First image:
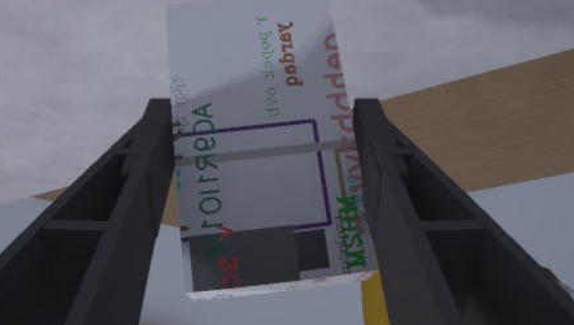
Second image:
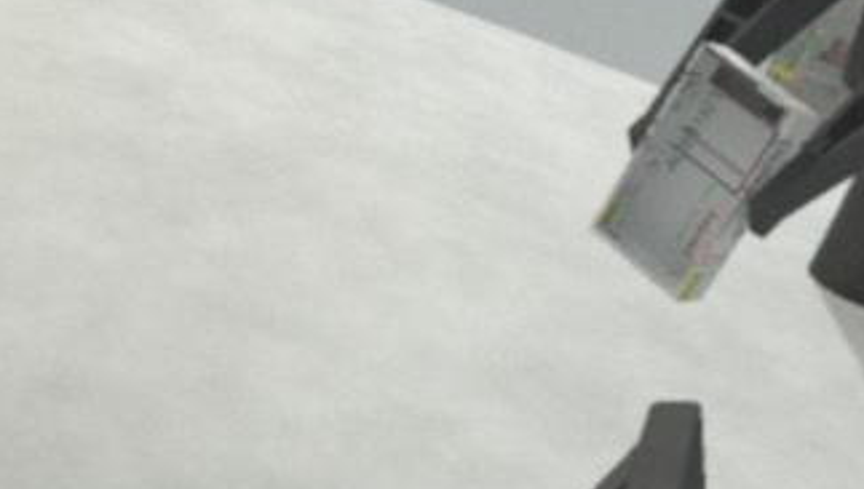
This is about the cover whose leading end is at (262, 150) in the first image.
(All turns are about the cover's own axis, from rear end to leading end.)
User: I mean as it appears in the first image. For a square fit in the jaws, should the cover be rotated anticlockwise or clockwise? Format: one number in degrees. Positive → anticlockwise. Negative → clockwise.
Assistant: -7
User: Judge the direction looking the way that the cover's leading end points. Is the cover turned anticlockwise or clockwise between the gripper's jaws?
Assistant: Anticlockwise
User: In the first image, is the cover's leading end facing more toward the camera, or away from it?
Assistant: Away
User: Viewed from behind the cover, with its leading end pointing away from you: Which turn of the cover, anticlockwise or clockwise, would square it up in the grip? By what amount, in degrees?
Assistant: Clockwise, 7 degrees
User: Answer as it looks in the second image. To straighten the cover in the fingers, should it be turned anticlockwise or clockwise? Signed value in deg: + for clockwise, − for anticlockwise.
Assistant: -7
